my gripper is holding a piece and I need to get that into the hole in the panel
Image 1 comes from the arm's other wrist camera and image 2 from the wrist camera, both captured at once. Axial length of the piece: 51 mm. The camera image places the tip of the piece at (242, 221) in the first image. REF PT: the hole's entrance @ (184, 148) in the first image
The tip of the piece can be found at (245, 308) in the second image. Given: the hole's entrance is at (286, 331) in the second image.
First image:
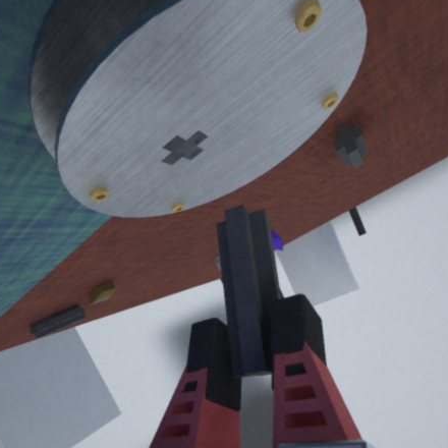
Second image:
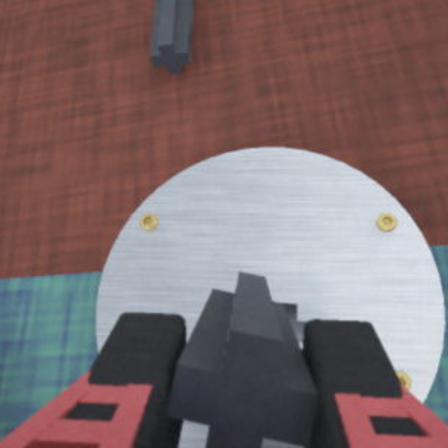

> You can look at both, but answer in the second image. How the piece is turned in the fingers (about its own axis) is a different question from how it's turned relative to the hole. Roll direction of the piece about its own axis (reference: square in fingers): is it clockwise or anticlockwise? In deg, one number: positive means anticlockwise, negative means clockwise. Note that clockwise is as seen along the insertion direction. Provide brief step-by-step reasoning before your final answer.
Across its tip, its midline runs from (210, 301) to (280, 316)
Square in the fingers, that would run from (209, 307) to (280, 310)
So it's rolled about 10° clockwise
Answer: -10
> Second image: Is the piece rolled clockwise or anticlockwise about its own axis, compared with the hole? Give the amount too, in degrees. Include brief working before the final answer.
Across its tip, its midline runs from (210, 301) to (280, 316)
Matched to the hole, that would run from (209, 307) to (280, 310)
So it's rolled about 10° clockwise
Answer: 10° clockwise
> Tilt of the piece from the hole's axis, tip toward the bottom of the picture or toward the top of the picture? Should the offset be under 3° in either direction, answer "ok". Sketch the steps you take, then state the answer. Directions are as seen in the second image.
Tip at (245, 308)
50 mm back along its center line: (242, 400)
If it were straight, that would be at (196, 223)
The difference has a component of 169.1 px toward the bottom of the picture
At about 7.93 px/mm, that's 169.1 / 7.93 = 21.3 mm
Its rear end leans asin(21.3 / 50) = 25° that way, so its tip points toward the top of the picture
Answer: up
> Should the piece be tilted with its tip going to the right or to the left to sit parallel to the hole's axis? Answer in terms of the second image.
right
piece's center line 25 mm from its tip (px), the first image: (252, 290)
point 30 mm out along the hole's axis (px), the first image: (222, 231)
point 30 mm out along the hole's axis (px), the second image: (281, 308)
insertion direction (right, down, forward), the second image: [0.16, 0.39, 0.91]
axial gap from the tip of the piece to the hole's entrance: 30.7 mm
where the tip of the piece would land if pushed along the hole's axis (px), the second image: (257, 331)
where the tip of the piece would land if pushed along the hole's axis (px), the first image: (202, 133)
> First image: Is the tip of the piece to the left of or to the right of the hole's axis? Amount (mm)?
7.7 mm right
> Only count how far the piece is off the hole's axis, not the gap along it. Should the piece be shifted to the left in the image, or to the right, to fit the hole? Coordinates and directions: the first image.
It should be shifted to the left.
